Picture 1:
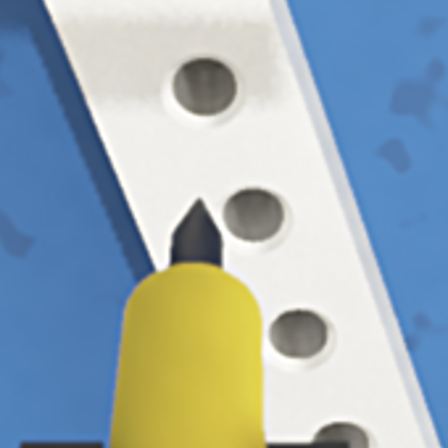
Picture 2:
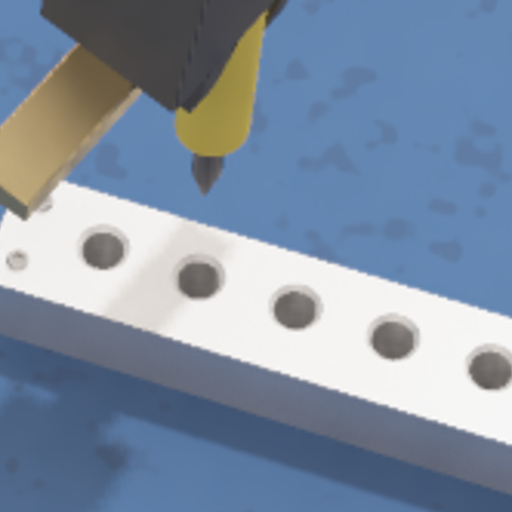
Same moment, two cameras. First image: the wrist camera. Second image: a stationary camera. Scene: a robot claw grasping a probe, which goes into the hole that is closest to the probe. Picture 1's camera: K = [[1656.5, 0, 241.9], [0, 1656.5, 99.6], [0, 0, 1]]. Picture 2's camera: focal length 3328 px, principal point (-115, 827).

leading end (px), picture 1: (199, 200)
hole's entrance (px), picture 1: (204, 91)
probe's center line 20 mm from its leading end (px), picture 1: (194, 308)
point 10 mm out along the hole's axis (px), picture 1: (202, 130)
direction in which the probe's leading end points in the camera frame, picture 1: [0.00, -0.44, 0.90]
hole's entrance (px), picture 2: (198, 277)
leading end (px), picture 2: (203, 194)
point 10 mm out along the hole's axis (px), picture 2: (202, 249)
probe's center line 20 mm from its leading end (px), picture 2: (211, 132)
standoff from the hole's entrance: 27.7 mm
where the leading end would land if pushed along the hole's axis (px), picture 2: (194, 274)
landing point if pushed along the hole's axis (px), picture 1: (204, 83)

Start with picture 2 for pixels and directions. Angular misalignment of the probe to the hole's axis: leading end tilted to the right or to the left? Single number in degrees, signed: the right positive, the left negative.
0
